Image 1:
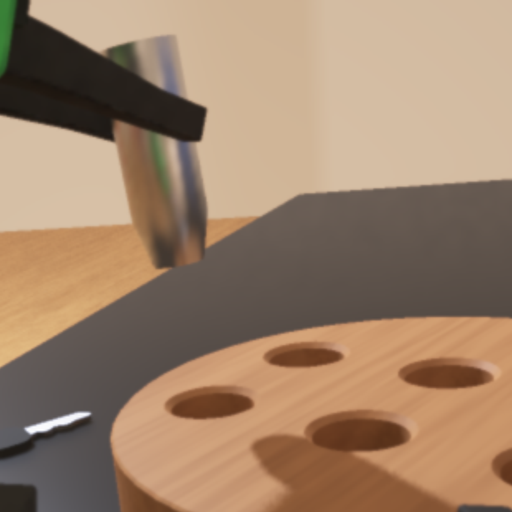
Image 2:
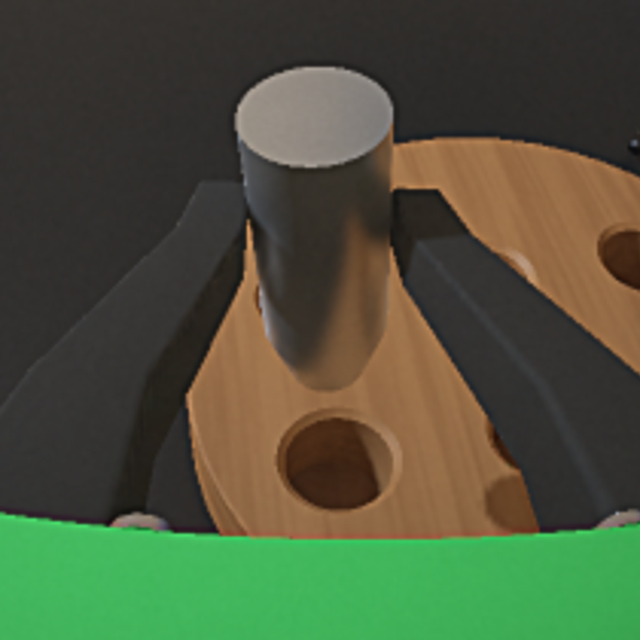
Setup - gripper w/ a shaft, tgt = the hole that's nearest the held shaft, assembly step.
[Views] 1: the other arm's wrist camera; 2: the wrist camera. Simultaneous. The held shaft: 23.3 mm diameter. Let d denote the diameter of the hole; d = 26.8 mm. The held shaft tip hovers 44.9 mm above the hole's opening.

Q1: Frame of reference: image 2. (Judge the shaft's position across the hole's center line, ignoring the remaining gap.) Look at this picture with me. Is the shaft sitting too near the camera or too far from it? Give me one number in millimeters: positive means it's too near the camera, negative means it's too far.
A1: +3 mm
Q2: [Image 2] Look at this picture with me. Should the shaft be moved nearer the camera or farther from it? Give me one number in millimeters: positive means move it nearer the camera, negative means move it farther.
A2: -3 mm
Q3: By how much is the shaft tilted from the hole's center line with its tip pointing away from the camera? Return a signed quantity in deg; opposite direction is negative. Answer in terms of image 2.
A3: 3
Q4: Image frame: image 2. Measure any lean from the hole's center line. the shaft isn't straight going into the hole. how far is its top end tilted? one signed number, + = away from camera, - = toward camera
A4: -3°
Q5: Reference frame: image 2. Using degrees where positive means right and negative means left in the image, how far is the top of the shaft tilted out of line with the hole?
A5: -5°
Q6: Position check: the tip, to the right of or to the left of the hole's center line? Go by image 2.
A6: Left
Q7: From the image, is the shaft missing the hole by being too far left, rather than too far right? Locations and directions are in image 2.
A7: Yes
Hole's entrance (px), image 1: (211,401)
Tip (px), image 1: (179,262)
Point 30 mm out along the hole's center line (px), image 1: (202,310)
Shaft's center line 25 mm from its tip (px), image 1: (163,180)
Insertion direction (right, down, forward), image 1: [0.12, 0.94, 0.32]
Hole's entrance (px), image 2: (339,459)
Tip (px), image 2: (327,359)
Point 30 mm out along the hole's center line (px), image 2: (351,391)
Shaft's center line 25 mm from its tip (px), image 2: (323,280)
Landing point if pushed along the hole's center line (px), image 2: (314,466)
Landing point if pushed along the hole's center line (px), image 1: (193,399)
